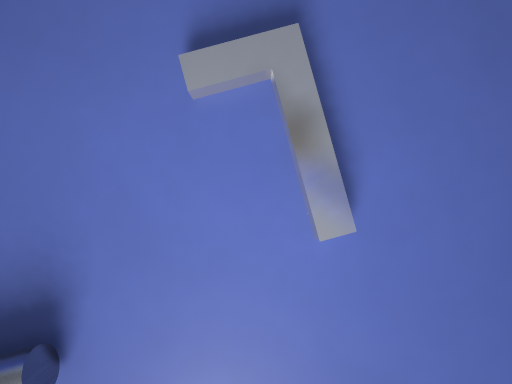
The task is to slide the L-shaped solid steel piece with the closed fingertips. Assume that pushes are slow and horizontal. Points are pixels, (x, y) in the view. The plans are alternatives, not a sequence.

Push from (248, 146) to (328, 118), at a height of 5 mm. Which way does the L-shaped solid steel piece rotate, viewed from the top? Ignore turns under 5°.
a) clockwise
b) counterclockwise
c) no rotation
b

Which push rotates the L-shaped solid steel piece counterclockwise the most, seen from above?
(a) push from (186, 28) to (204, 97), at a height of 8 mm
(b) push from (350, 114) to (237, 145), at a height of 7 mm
(a)

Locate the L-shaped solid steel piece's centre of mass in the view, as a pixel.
(283, 114)

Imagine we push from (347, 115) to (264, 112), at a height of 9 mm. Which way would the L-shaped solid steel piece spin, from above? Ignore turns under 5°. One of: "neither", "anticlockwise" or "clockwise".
neither

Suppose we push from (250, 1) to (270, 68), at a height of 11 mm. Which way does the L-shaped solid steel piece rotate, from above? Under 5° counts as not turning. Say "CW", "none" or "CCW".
none

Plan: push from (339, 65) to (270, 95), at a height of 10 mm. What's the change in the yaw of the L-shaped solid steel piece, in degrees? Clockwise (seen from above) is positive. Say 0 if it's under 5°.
-22

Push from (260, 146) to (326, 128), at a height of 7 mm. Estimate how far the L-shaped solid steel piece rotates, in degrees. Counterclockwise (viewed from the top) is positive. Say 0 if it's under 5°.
24
